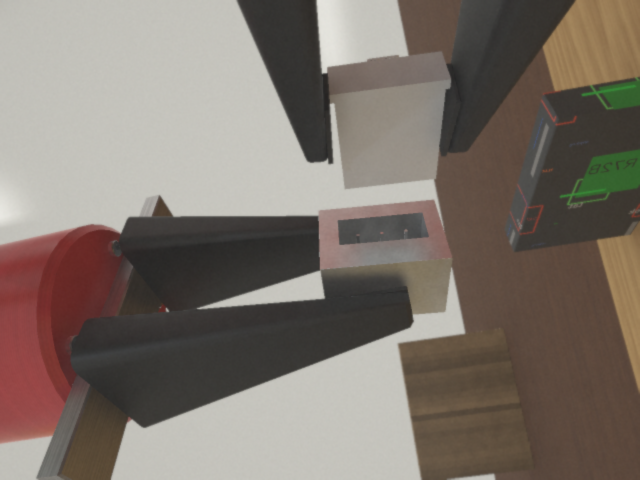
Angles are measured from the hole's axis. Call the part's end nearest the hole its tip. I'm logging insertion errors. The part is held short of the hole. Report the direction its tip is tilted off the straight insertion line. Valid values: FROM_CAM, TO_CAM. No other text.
FROM_CAM
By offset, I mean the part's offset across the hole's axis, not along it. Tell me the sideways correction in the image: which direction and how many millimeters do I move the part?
Left, 1.6 mm
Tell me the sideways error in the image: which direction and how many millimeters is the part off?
Right, 1.6 mm
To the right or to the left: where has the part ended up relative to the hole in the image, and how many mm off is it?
To the right, 1.6 mm
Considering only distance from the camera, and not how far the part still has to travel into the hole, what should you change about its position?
Move it closer to the camera
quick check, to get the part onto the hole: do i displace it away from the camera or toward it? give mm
toward the camera, 5.8 mm
